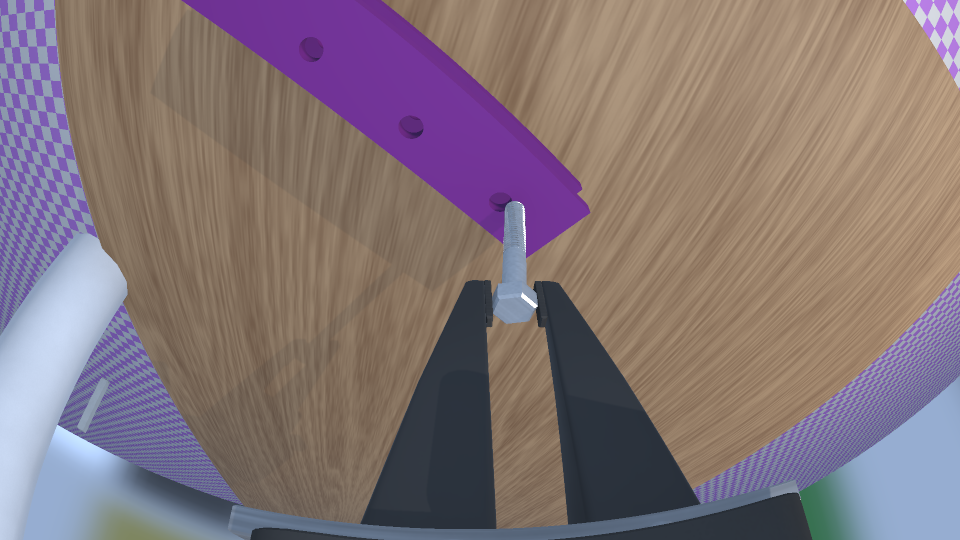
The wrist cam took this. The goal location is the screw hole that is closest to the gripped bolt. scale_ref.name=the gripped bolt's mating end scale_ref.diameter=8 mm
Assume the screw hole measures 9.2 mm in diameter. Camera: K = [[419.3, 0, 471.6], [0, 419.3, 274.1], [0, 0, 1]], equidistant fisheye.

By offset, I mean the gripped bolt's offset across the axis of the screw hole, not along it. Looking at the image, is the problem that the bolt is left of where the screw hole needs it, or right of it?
It's right of it.

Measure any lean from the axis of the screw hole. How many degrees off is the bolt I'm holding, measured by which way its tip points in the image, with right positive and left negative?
3°

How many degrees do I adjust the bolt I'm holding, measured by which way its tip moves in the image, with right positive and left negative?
-3°

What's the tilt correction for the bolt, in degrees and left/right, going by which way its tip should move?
3° left

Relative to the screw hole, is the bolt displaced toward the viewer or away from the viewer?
Away from the viewer
